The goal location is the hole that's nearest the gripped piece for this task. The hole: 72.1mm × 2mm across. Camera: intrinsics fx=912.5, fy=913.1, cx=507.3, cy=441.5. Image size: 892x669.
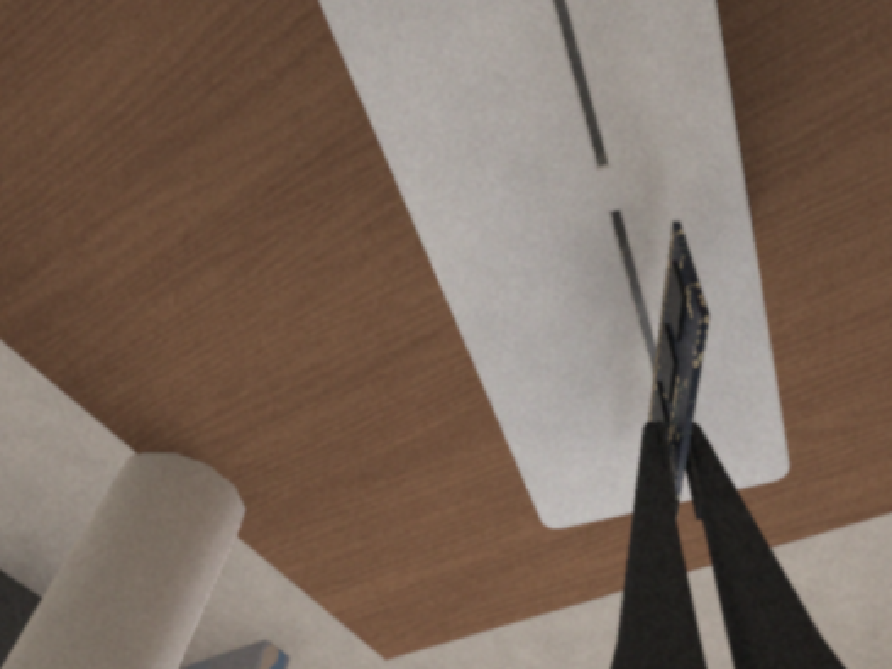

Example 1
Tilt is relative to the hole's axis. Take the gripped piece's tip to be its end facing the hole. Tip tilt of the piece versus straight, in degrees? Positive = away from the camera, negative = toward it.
+2°
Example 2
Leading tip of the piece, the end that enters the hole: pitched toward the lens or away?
Away
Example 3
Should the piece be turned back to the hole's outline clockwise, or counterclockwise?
counterclockwise
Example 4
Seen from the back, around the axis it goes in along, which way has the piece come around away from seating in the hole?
Clockwise
